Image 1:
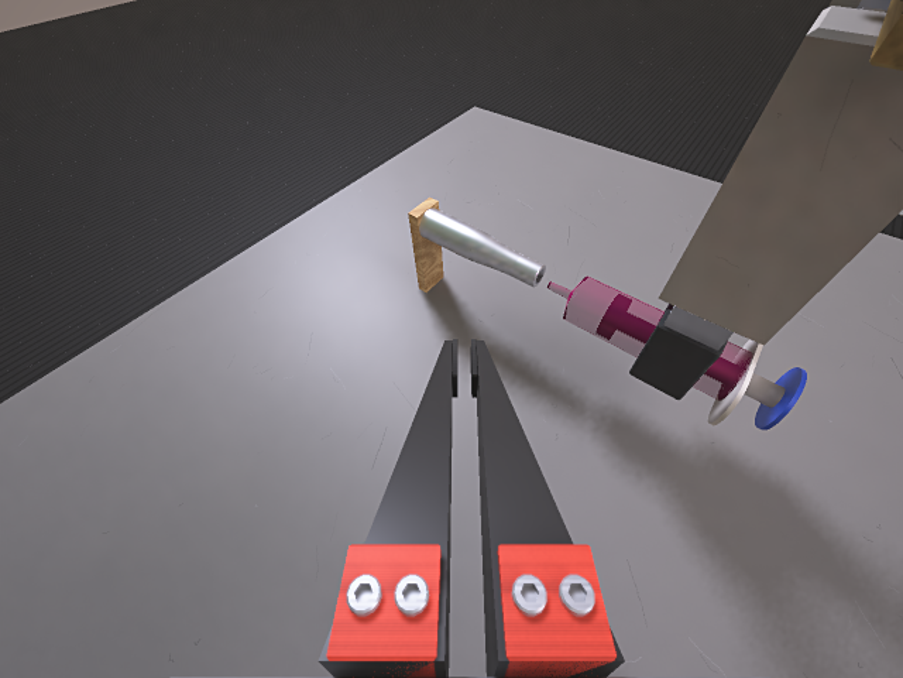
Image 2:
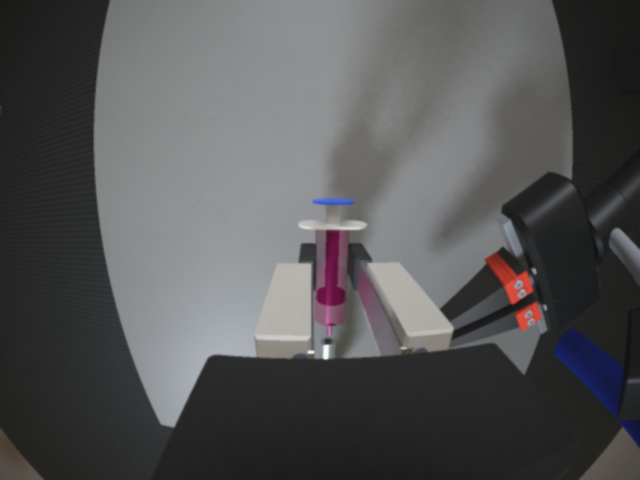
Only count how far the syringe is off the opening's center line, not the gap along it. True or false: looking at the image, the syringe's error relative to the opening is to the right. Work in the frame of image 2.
True

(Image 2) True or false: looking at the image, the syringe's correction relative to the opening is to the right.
False

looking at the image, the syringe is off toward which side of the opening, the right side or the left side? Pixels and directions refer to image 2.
the right side
